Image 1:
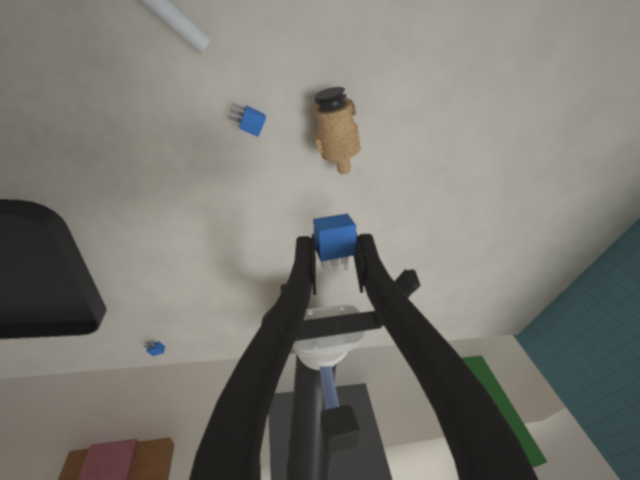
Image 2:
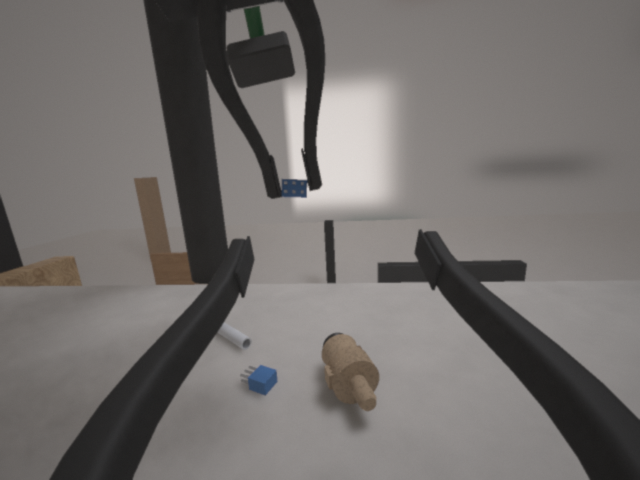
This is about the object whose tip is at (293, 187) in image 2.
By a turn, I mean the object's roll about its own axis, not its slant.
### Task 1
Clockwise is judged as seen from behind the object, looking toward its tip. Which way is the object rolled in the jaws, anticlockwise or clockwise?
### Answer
anticlockwise
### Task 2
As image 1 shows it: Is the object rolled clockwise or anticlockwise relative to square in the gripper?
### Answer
anticlockwise
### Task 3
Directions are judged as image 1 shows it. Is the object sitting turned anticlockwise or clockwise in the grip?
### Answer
anticlockwise
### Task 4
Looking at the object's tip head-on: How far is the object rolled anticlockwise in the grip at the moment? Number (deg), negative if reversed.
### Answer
-13
